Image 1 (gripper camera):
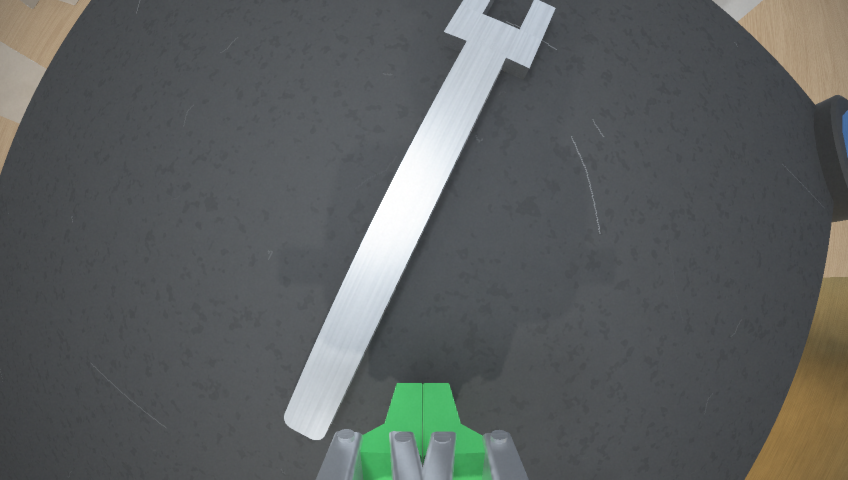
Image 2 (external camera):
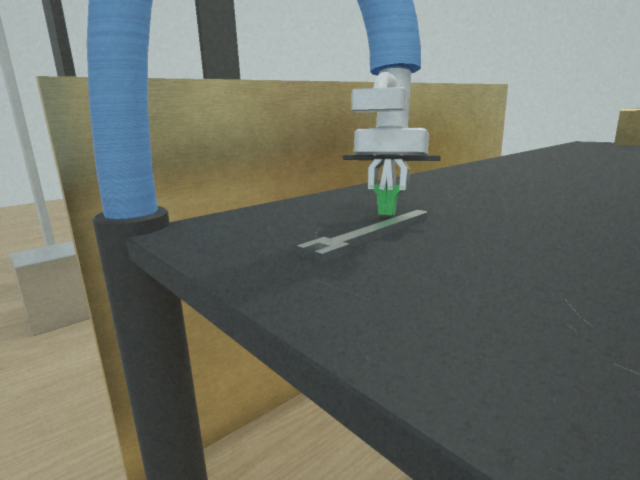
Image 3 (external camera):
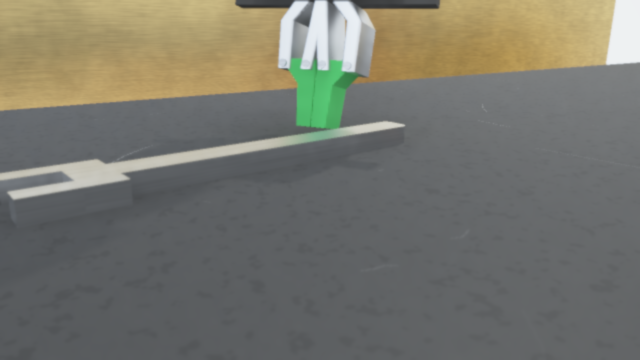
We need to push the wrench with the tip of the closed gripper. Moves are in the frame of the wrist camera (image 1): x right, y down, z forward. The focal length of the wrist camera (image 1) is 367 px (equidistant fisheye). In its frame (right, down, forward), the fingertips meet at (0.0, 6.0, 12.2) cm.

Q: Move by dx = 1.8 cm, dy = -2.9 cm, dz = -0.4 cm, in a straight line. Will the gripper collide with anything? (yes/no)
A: no
